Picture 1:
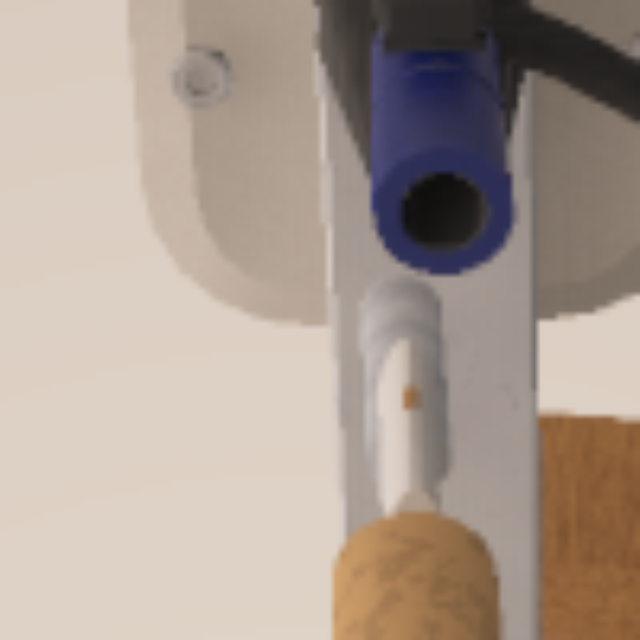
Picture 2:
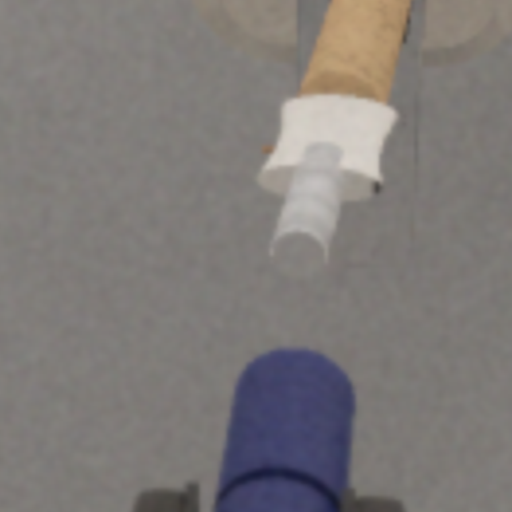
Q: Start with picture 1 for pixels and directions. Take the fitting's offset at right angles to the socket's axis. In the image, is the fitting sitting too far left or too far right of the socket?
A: Left
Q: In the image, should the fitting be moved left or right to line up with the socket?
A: Right
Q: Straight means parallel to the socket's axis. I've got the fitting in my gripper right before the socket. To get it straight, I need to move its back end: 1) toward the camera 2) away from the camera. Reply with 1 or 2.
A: 1
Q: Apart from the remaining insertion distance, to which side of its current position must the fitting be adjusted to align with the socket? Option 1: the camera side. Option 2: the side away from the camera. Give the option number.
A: 2
